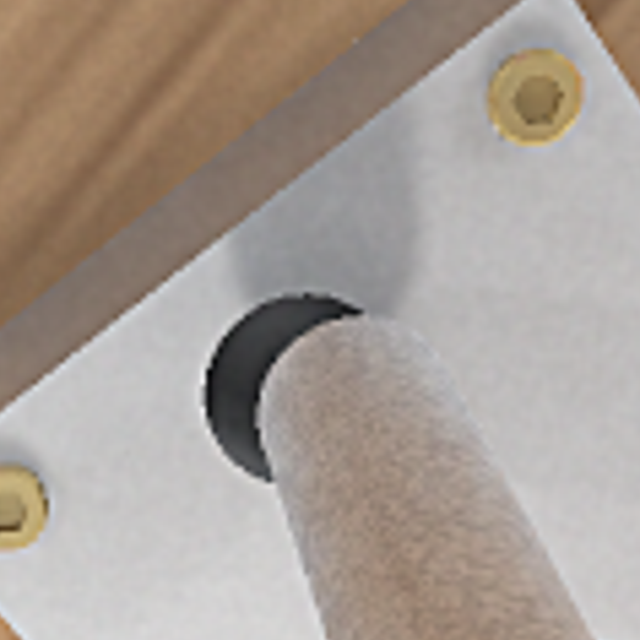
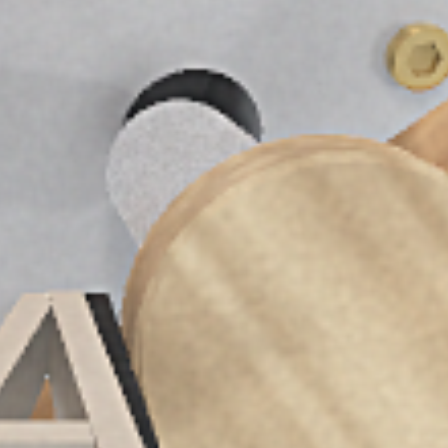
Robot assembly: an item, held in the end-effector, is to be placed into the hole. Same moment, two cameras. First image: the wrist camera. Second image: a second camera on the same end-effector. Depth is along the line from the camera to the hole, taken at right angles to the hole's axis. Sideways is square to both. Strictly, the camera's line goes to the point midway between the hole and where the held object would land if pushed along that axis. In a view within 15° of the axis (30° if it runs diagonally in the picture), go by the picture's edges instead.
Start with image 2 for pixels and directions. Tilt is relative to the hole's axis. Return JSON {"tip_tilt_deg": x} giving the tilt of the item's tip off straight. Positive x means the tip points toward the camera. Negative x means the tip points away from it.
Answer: {"tip_tilt_deg": -8}
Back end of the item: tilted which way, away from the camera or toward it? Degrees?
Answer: Toward the camera, 8°
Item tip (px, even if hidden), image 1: [350, 400]
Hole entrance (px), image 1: [300, 391]
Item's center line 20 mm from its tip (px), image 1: [404, 525]
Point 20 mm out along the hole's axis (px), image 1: [341, 465]
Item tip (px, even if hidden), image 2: [174, 168]
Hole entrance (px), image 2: [190, 138]
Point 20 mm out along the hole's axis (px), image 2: [230, 205]
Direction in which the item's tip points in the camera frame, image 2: [0.03, -0.28, 0.96]
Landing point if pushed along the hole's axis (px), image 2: [164, 147]
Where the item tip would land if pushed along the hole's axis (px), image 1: [337, 378]
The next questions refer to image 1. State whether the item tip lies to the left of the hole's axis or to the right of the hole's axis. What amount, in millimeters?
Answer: 2.6 mm right
